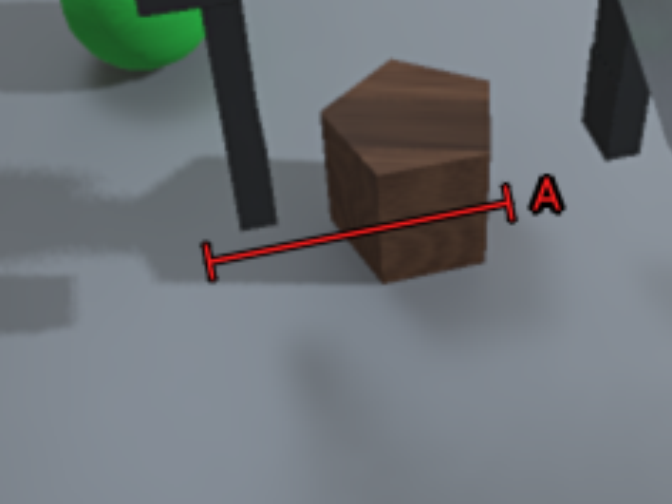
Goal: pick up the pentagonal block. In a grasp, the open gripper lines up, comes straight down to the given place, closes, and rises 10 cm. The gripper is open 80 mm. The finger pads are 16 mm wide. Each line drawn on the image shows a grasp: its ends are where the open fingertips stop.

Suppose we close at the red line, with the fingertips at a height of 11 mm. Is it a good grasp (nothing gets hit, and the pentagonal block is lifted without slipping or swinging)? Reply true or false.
true
